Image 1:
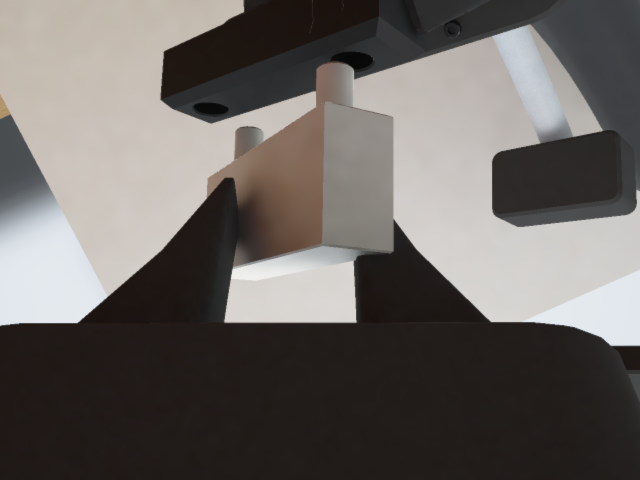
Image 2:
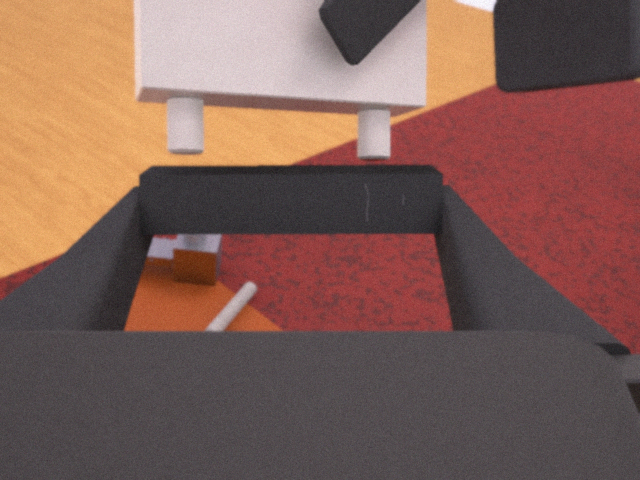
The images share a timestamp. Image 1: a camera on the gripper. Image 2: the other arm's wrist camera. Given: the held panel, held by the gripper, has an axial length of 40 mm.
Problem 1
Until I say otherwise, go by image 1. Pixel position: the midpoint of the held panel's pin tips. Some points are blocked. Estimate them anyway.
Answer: [286, 103]

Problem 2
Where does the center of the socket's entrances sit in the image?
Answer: [274, 88]

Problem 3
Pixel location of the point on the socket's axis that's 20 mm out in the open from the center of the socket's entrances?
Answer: [271, 169]

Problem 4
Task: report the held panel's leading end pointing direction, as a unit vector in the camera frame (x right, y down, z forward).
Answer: [0.02, -0.99, 0.15]

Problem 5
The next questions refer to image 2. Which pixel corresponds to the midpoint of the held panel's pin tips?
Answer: [284, 156]

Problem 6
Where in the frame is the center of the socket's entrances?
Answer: [287, 167]

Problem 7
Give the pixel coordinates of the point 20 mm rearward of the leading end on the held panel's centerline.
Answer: [284, 70]

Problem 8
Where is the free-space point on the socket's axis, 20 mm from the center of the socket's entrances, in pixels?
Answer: [286, 84]

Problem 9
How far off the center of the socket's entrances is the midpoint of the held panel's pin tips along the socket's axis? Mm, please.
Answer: 2.2 mm

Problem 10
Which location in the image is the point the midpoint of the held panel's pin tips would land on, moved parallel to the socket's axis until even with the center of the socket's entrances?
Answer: [284, 166]

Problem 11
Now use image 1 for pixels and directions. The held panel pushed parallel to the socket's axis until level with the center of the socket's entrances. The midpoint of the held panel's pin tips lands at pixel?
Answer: [287, 95]

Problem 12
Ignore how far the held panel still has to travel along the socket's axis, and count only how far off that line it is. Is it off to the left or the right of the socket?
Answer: right

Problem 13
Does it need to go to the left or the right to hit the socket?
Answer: left

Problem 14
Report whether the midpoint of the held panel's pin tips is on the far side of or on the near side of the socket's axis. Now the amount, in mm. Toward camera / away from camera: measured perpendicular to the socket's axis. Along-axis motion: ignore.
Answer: 3.5 mm to the far side

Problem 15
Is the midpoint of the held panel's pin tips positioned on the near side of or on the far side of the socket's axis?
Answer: far side

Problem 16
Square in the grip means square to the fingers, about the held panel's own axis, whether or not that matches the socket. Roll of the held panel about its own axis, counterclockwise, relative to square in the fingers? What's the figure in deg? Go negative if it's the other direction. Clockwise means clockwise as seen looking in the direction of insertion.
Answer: -30

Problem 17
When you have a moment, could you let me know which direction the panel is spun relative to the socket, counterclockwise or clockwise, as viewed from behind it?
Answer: Counterclockwise

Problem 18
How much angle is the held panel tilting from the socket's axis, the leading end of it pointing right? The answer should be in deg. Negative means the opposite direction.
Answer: -1
